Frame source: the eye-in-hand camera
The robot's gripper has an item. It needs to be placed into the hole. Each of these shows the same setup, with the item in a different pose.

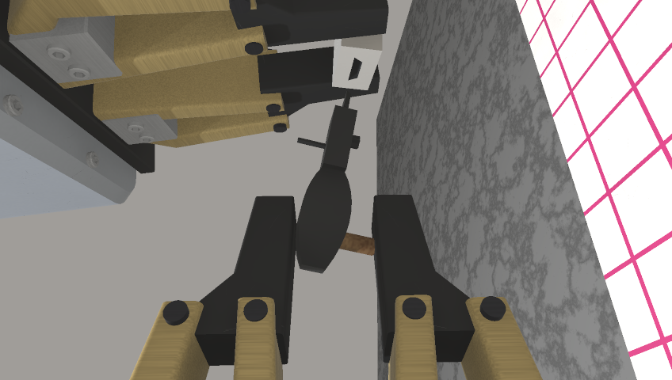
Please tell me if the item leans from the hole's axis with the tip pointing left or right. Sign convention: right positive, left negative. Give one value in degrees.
7.9
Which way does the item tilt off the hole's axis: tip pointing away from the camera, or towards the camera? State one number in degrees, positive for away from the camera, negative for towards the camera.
2.0

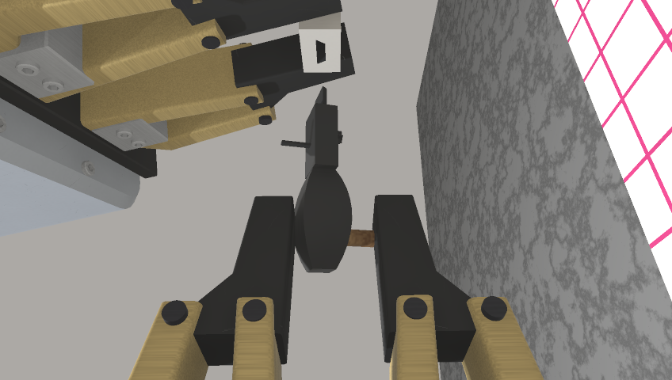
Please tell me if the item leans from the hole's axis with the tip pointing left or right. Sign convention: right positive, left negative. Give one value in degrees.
0.0
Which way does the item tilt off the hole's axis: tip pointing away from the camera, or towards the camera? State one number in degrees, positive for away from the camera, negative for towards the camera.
0.0

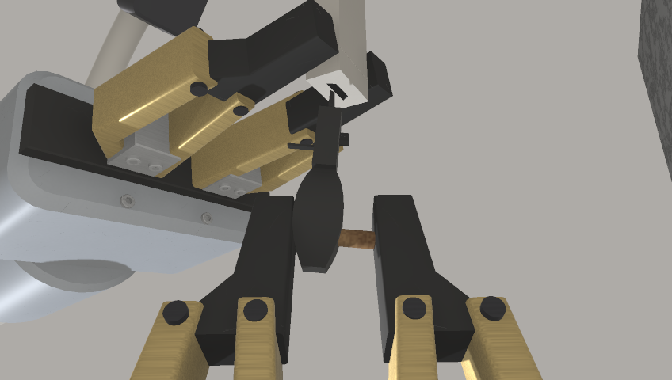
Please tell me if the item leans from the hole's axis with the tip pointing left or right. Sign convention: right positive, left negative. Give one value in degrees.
5.9
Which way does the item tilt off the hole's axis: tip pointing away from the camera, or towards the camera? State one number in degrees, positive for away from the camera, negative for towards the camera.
4.1

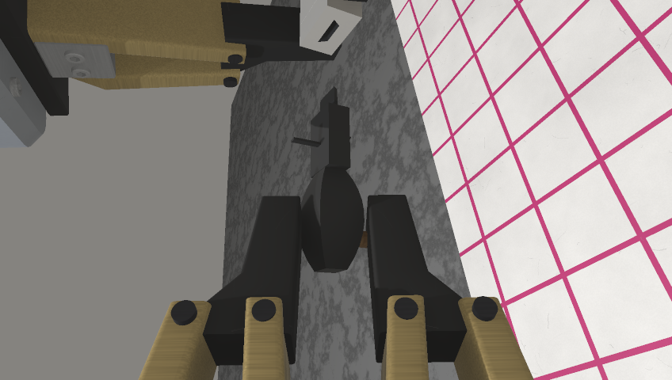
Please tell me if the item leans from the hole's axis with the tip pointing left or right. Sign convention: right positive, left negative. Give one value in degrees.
0.0
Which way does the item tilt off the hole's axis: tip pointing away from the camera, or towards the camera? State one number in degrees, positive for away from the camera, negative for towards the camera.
0.0

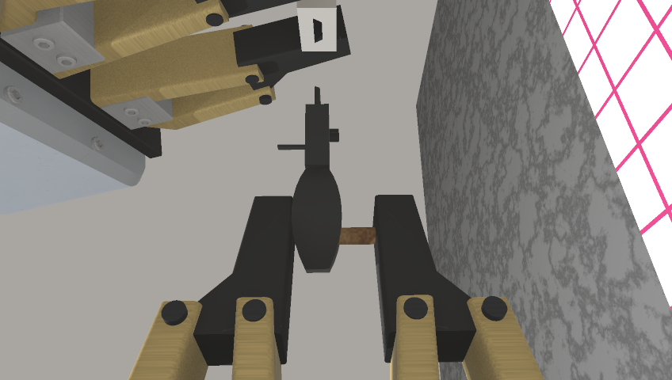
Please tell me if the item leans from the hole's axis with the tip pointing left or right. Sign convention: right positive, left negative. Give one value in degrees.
0.0
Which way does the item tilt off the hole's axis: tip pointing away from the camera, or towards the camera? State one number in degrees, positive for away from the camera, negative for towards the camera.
0.0

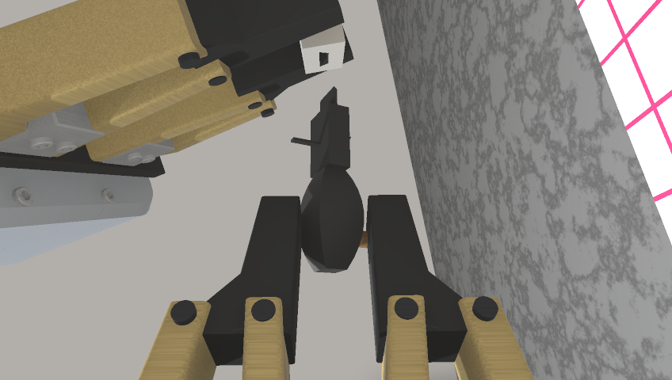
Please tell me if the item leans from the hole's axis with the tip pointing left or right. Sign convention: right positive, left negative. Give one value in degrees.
9.1
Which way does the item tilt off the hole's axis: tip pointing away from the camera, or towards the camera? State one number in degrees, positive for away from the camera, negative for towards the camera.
15.6

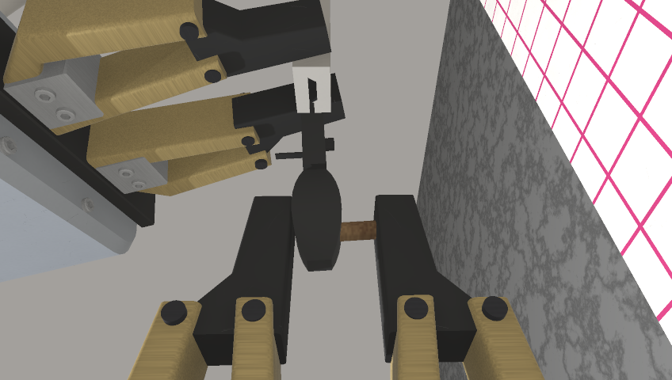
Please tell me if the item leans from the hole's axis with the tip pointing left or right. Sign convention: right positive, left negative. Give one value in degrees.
-3.0
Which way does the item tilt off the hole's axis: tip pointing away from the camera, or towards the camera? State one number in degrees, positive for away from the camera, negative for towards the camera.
0.8

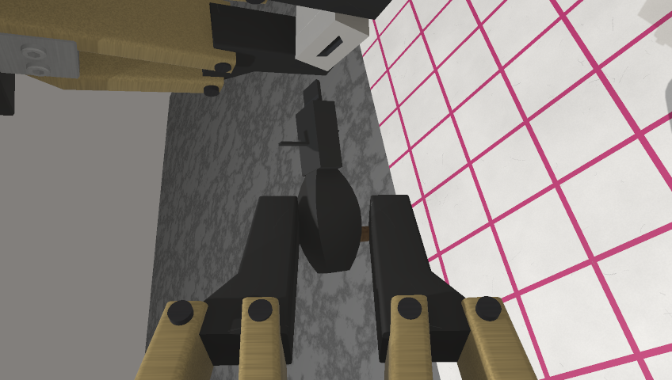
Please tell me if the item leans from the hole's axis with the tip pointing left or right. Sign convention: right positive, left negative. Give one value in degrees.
-6.5
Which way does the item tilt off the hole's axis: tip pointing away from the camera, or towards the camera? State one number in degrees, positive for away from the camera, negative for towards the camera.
-10.4
